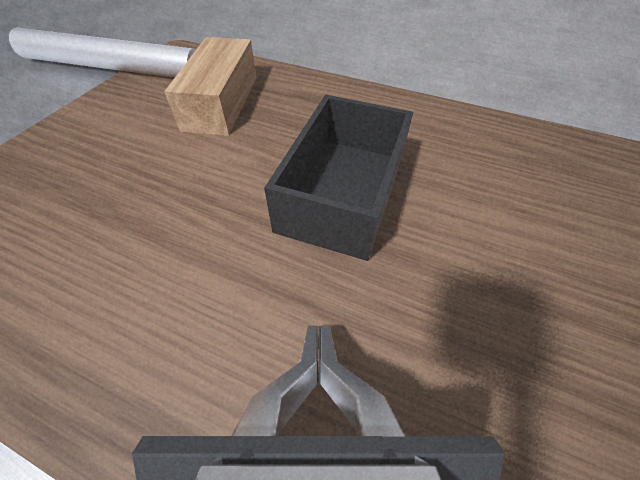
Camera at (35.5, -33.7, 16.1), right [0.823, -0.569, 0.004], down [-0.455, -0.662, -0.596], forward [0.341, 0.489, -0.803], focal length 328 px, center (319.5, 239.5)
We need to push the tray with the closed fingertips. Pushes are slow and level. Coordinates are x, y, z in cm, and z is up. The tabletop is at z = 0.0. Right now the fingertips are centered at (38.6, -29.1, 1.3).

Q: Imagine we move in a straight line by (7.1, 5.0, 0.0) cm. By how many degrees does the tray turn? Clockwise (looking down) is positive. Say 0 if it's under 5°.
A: -17

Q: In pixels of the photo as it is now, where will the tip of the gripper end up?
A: (368, 205)

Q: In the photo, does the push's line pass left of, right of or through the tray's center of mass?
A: Right of it
